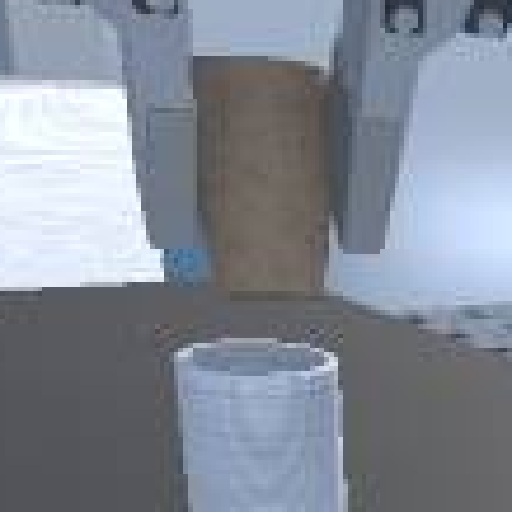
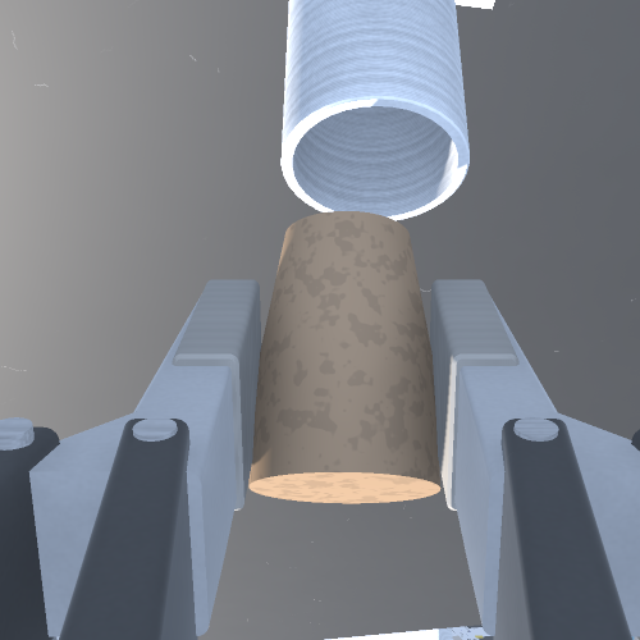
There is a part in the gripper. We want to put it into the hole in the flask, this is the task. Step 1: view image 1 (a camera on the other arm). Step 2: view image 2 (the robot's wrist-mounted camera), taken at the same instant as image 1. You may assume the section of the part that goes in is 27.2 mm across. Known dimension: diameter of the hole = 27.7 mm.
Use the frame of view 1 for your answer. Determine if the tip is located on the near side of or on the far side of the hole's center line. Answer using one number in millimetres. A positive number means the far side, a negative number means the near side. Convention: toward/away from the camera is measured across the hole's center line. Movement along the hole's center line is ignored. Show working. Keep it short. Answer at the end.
View 1: tip at [272, 296], hole at [257, 357]
View 2: tip at [347, 237], hole at [375, 165]
Let g be the gap along the axis, d the offset away from view 1's camera, and s the offset to the right in view 1
s ≈ 3.8 mm
In view 1 it looks 11.8 mm out along the axis: 0.98 g + 0.22 d = 11.8
In view 2 it looks 11.7 mm out along the axis: 0.75 g + 0.65 d - 0.12 s = 11.7
Solving: g = 10.6 mm, d = 6.5 mm
Answer: 6.5

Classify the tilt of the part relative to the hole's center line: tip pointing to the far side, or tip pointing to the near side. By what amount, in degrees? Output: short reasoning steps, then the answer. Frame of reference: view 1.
If it were straight, the part would be seen about 79° from end-on
It's seen about 93° from end-on
Its rear end leans 93 - 79 = 14° to the far side, so its tip points to the near side
Answer: 14° to the near side
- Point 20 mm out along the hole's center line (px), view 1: [249, 252]
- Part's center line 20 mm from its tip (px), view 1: [262, 189]
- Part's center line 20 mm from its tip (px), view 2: [346, 353]
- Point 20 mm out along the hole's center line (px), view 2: [377, 263]
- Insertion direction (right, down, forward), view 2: [0.00, -0.83, 0.56]
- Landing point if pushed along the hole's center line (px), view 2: [347, 188]
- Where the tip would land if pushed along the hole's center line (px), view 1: [276, 350]

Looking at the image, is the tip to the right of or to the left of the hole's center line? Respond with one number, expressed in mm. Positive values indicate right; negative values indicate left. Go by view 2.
-4.8

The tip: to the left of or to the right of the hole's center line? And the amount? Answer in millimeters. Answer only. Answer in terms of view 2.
4.8 mm left
